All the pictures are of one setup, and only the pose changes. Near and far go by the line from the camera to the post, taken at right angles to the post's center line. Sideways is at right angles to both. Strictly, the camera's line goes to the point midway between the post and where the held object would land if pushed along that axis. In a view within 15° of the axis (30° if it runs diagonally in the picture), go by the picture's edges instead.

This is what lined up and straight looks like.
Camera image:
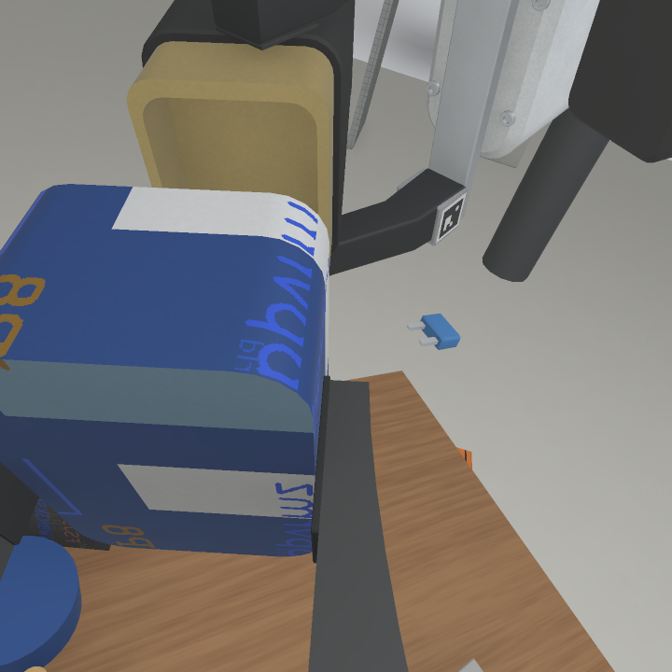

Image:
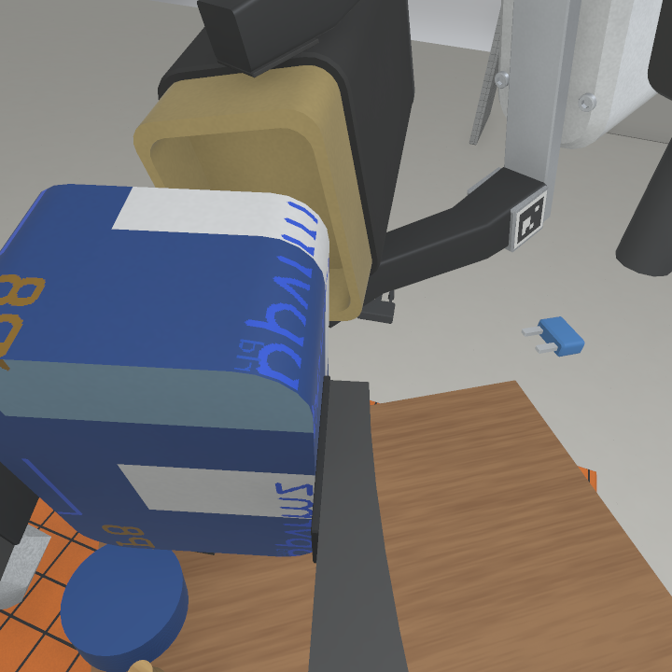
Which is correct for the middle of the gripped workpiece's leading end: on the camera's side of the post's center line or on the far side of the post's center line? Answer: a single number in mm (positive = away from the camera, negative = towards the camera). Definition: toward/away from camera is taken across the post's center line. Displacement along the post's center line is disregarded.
-2.7
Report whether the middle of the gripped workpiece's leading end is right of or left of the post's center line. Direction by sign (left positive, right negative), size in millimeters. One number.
+1.8
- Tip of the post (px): (260, 236)
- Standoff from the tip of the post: 28.1 mm

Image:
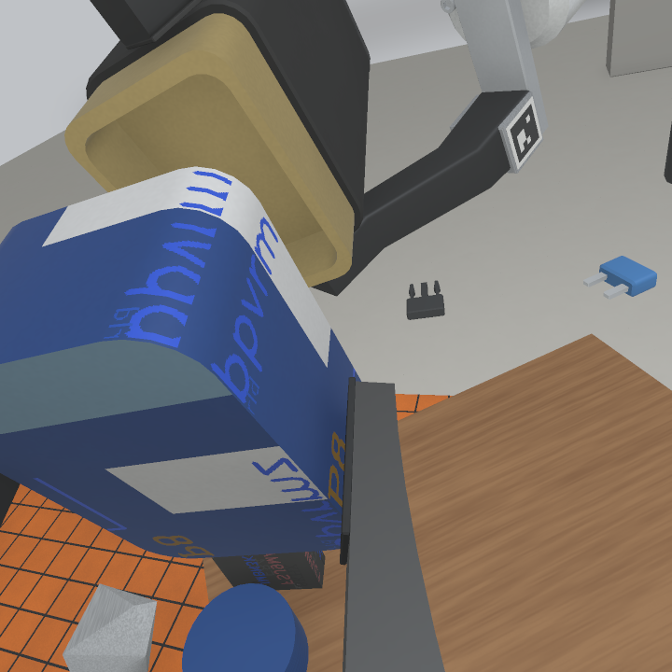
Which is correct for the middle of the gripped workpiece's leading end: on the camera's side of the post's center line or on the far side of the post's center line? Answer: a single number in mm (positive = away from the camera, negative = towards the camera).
+2.5
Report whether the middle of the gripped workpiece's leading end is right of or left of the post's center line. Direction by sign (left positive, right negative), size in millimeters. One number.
-4.4
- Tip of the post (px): (221, 209)
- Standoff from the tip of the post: 28.5 mm

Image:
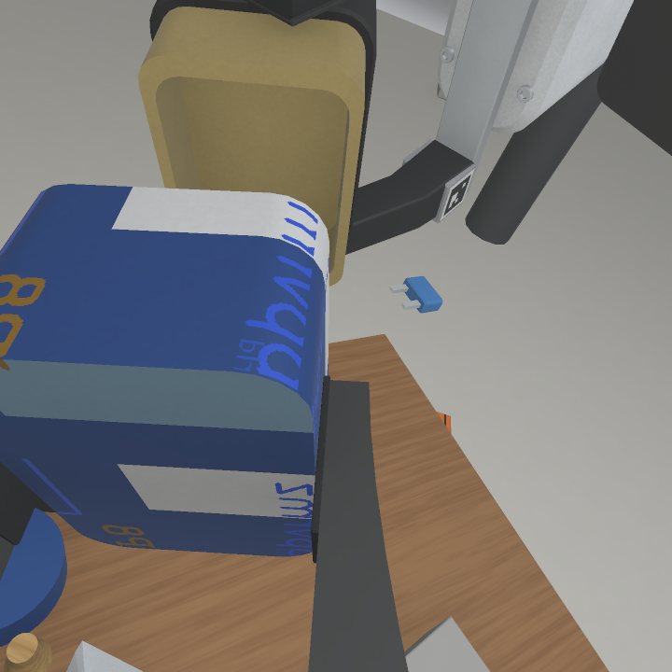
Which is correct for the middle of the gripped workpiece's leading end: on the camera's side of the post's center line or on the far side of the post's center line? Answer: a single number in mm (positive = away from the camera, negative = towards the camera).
+5.2
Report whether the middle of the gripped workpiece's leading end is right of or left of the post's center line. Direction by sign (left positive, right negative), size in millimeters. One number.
+4.1
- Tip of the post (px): (259, 197)
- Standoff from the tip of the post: 29.3 mm

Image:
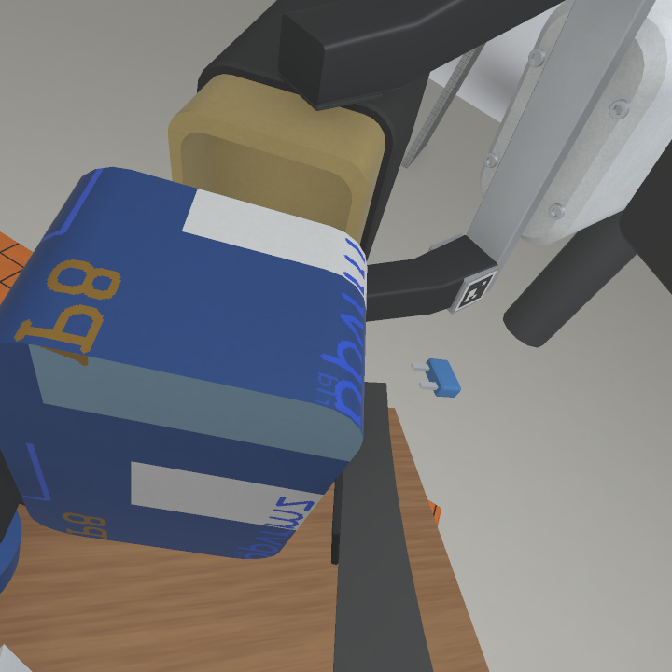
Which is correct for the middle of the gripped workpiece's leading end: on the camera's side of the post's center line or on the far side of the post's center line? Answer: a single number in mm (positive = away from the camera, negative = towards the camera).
-2.6
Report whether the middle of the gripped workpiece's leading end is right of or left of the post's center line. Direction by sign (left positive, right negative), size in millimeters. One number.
+1.1
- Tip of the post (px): (260, 253)
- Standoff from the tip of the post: 24.5 mm

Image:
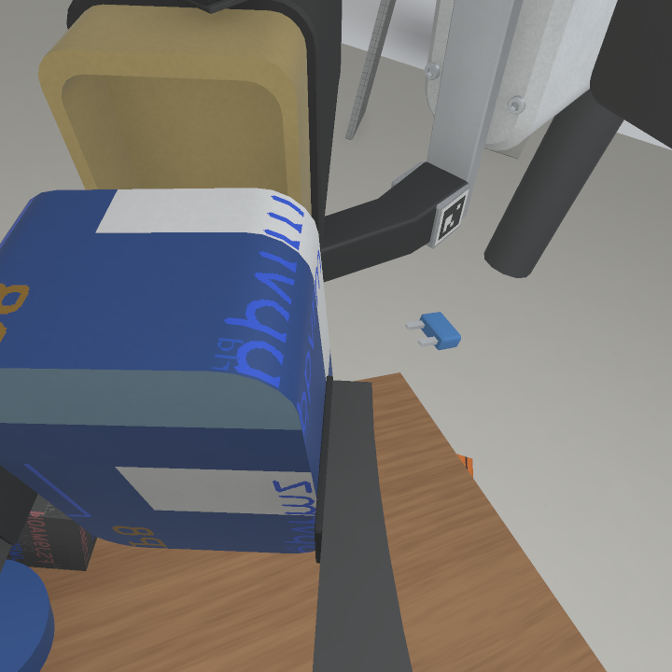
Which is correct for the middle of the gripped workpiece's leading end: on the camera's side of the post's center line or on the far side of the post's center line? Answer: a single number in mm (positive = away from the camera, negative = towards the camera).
+9.1
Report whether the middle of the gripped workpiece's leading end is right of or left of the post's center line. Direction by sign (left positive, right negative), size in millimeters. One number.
-7.4
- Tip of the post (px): (197, 213)
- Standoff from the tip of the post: 16.7 mm

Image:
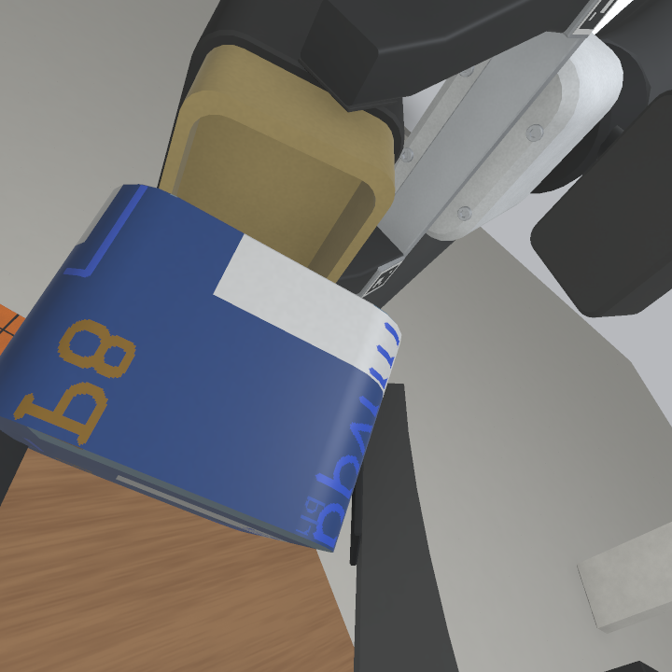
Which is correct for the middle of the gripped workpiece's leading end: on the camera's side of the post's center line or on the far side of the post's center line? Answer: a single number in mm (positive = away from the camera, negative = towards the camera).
-0.2
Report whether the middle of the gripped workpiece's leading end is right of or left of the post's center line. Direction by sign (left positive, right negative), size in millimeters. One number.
+0.4
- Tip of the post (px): (249, 248)
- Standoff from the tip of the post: 19.1 mm

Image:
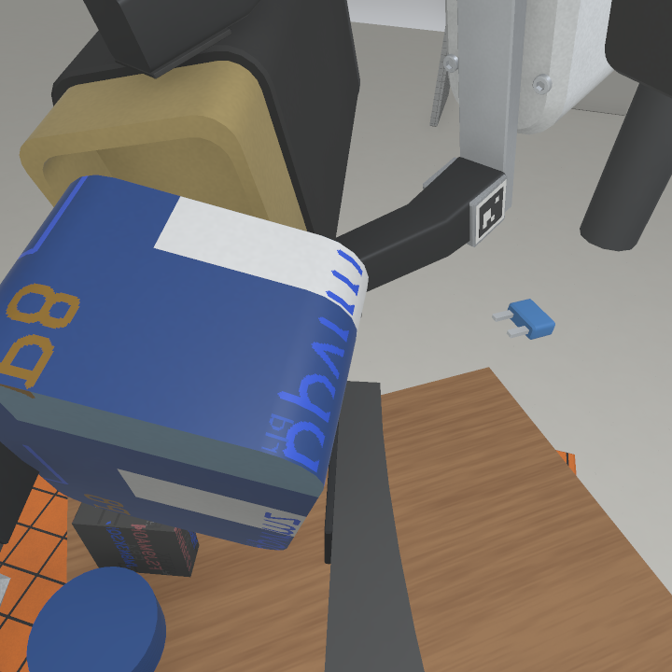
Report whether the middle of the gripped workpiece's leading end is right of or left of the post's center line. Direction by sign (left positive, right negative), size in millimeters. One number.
-9.4
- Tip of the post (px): (187, 259)
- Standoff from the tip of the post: 13.5 mm
